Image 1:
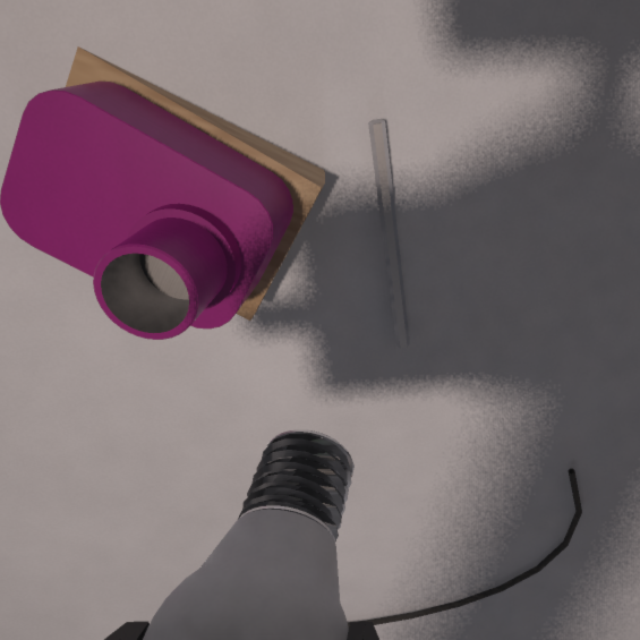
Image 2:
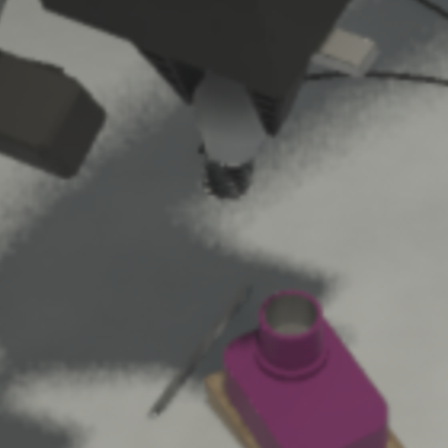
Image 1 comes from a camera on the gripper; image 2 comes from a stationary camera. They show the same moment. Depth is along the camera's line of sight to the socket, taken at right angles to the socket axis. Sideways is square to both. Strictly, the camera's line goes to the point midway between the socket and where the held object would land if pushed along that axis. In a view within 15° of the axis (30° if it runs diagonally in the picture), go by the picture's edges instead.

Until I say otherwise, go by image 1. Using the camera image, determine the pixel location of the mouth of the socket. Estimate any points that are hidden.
[145, 294]
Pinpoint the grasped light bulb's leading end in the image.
[309, 458]
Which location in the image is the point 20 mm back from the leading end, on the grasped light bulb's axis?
[279, 559]
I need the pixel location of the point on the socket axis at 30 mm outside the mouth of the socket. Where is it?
[59, 371]
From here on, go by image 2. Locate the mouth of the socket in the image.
[291, 314]
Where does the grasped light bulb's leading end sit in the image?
[225, 186]
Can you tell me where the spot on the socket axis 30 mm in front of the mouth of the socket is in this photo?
[290, 258]
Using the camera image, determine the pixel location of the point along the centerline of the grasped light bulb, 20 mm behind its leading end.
[231, 142]
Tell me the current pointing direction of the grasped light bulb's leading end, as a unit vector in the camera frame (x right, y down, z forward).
[-0.22, 0.75, 0.63]
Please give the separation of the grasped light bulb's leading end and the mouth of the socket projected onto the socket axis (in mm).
24.3
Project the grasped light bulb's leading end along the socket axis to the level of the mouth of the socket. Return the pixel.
[228, 232]
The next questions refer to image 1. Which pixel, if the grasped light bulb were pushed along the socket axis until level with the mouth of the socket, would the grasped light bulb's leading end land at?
[333, 385]
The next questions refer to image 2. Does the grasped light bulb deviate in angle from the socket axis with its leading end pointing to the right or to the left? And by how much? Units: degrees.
7° left
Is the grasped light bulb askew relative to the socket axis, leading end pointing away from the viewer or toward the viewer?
toward
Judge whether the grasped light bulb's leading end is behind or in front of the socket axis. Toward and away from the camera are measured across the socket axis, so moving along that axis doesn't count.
behind
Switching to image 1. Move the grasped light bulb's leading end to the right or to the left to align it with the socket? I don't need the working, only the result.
left
